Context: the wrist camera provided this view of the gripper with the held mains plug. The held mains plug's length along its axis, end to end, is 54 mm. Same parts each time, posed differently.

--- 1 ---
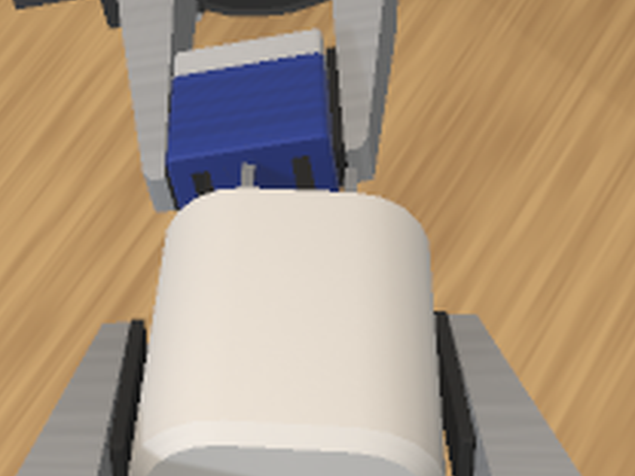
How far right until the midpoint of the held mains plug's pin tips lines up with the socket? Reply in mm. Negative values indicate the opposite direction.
-5.5
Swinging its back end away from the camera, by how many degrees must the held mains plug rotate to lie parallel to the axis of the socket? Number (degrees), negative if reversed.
+1
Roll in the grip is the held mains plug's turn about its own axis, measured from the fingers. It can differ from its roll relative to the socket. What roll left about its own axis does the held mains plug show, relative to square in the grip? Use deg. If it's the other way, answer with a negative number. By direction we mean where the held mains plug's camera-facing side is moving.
-3
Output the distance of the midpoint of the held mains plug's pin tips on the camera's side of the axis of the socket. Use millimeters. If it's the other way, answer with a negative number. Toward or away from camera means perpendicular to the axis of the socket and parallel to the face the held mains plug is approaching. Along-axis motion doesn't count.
+0.6
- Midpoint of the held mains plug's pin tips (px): (298, 184)
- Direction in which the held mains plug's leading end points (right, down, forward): [0.08, -0.70, 0.71]

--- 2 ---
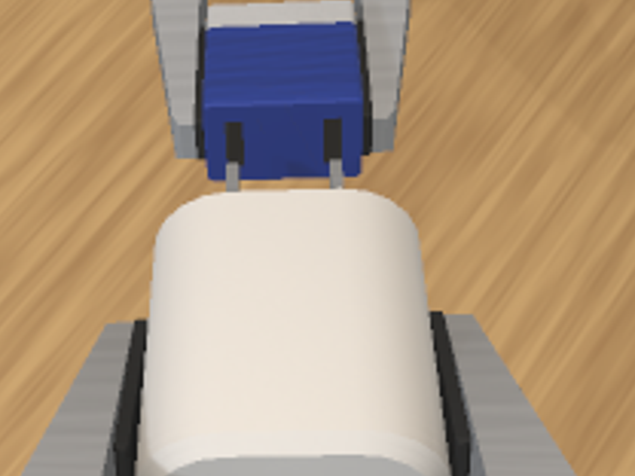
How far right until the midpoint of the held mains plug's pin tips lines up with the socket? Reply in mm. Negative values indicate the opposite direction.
0.0
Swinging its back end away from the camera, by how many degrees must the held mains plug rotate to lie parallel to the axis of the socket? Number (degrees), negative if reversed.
0
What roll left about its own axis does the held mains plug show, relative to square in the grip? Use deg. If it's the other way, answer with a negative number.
0
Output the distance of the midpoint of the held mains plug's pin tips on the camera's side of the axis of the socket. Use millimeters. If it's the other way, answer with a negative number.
0.0
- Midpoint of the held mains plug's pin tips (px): (284, 180)
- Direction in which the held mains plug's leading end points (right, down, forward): [0.03, -0.71, 0.70]

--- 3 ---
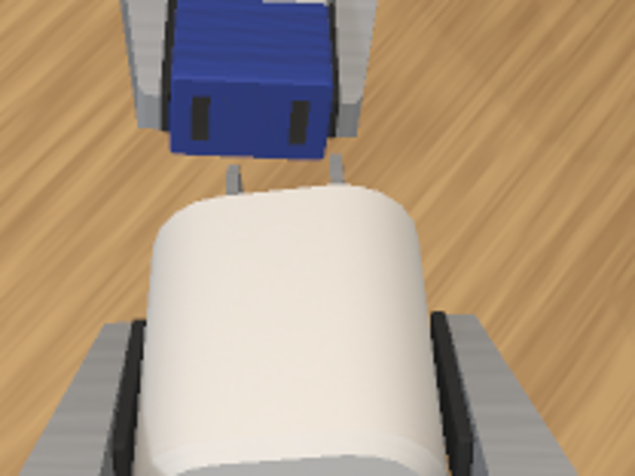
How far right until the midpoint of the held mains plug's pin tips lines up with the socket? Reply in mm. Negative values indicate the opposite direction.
-4.7
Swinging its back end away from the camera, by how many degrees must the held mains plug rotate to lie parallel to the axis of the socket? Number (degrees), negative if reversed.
+1
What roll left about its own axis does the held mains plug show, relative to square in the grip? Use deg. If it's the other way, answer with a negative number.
+6
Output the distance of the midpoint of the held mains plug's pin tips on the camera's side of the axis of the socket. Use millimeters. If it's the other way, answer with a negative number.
-2.5
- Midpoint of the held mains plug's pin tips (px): (286, 177)
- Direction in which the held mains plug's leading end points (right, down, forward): [0.03, -0.72, 0.69]

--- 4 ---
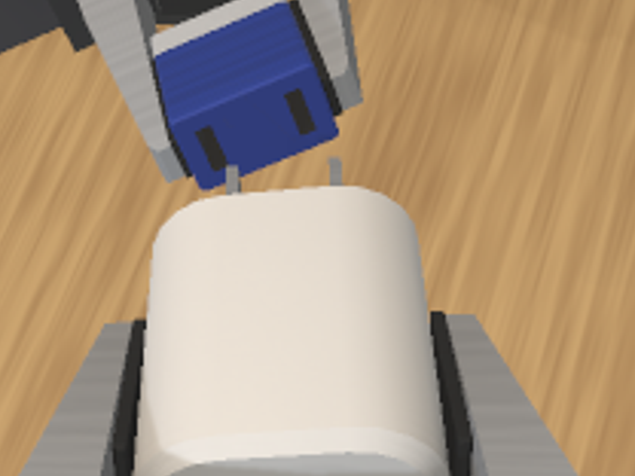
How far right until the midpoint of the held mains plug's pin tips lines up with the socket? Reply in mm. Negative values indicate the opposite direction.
-1.6
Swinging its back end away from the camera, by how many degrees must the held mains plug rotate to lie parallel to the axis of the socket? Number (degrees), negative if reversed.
-1
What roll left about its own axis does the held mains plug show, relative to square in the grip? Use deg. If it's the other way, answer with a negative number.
+4
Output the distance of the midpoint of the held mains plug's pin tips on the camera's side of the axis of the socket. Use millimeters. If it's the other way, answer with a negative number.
+0.3
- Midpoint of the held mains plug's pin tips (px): (285, 180)
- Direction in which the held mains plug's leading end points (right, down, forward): [0.03, -0.71, 0.70]

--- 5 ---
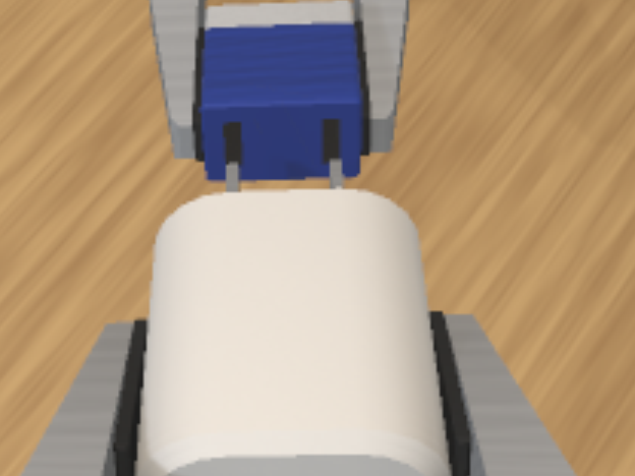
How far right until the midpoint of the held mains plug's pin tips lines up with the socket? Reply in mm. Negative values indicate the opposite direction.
-0.2
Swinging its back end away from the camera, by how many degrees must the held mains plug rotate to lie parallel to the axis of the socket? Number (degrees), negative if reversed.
0
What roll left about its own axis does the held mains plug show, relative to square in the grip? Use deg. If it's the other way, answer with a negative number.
0
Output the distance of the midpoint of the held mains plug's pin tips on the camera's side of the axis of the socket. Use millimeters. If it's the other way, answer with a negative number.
-0.1
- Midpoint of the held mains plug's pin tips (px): (284, 180)
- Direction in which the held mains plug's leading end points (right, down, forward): [0.03, -0.71, 0.70]

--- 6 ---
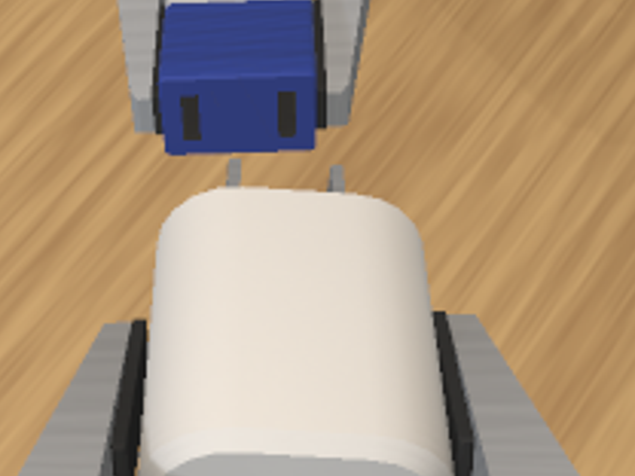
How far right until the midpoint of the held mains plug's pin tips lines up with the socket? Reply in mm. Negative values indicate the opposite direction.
-5.7
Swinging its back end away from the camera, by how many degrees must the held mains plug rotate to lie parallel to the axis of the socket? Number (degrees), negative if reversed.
0
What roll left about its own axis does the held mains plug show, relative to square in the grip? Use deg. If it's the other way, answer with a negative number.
-7
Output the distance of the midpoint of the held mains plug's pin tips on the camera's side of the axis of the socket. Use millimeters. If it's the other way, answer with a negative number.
-1.0
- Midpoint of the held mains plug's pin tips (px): (283, 180)
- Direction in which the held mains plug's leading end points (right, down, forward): [0.03, -0.71, 0.70]

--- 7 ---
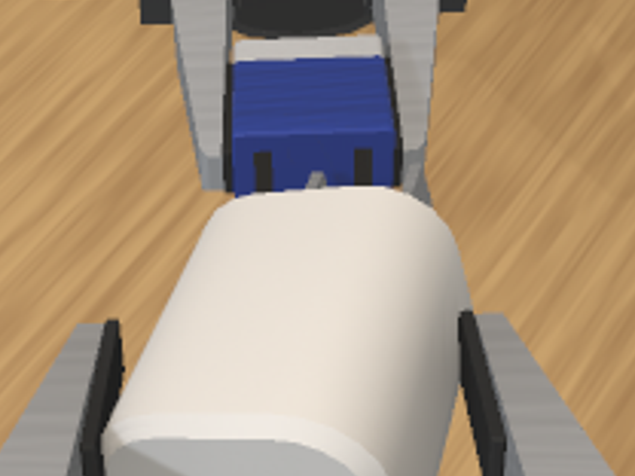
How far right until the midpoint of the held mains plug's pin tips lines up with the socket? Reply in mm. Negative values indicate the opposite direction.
-7.3
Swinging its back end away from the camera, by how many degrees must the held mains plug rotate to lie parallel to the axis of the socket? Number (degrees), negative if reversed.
-1
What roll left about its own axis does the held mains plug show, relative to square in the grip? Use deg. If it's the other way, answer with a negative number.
+15
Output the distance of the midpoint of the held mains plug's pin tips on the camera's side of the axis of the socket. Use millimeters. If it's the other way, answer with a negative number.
+0.2
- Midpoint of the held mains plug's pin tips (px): (372, 187)
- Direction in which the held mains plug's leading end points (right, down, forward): [0.31, -0.68, 0.67]

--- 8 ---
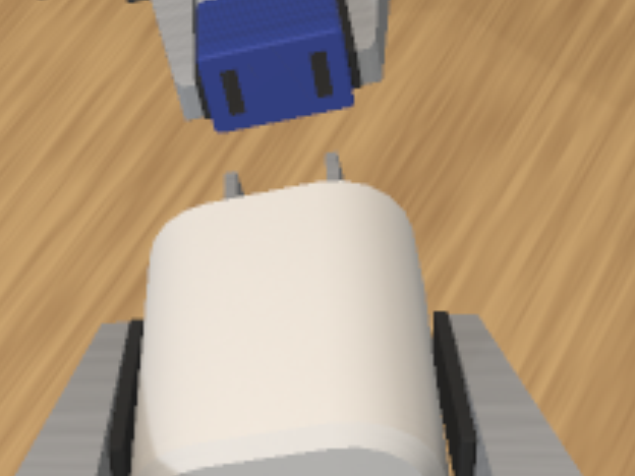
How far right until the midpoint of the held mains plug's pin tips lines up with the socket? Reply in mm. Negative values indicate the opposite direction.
+0.1
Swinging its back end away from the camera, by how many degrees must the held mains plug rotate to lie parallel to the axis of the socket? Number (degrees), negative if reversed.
-6
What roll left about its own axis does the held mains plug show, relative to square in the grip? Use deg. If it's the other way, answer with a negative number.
+12
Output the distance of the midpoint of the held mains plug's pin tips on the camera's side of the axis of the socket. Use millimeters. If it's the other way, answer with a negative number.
+0.4
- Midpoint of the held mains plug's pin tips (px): (286, 180)
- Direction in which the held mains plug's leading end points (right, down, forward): [0.03, -0.71, 0.70]
